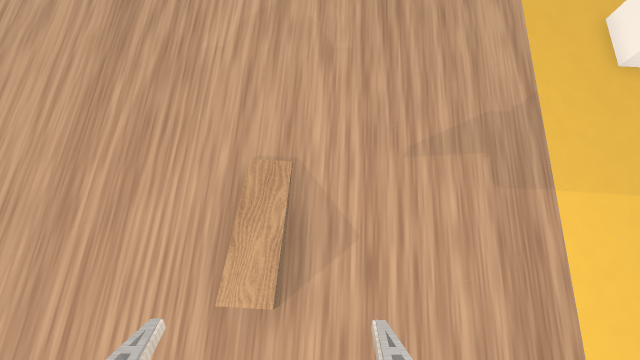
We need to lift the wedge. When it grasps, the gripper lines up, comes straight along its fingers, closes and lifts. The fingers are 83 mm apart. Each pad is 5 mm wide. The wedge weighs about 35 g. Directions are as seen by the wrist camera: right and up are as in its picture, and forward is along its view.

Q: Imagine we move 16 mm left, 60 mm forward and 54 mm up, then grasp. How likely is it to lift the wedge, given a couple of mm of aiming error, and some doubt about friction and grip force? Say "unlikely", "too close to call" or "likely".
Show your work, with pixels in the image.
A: Open fingertips: [187, 185] and [327, 186]
Their height above the table: 41 mm
Way in: clear.
Between the pads: nothing. They close 27 mm to the side of it.
Answer: unlikely

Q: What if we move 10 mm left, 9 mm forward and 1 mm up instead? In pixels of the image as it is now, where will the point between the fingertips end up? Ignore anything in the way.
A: [249, 312]

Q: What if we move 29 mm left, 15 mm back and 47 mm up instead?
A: [180, 210]

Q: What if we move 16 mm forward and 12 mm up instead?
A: [274, 281]

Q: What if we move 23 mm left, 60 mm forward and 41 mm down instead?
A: [246, 346]

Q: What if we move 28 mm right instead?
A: [338, 323]
